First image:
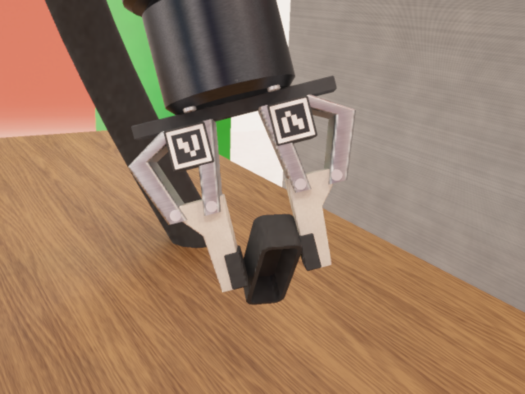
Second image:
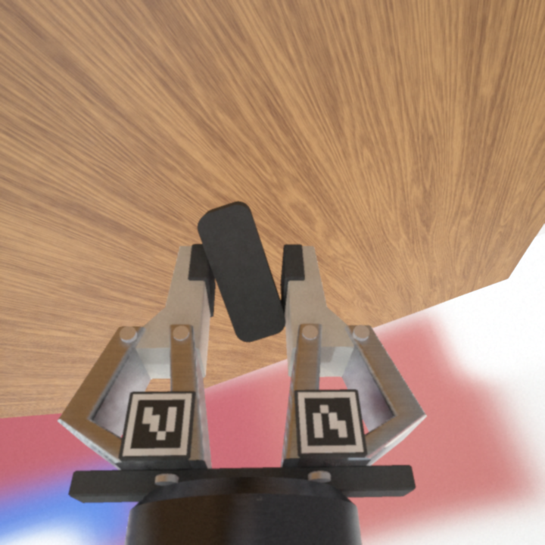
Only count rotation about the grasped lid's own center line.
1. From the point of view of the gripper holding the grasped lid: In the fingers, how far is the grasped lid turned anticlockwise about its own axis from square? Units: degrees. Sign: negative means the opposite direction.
18.3
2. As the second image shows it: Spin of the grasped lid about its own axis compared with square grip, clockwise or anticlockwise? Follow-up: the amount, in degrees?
18.3° anticlockwise
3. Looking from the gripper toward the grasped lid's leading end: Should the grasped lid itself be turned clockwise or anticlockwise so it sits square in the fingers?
Clockwise
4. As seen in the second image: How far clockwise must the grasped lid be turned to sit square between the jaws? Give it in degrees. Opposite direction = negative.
18.3
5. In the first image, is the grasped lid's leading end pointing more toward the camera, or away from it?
Toward
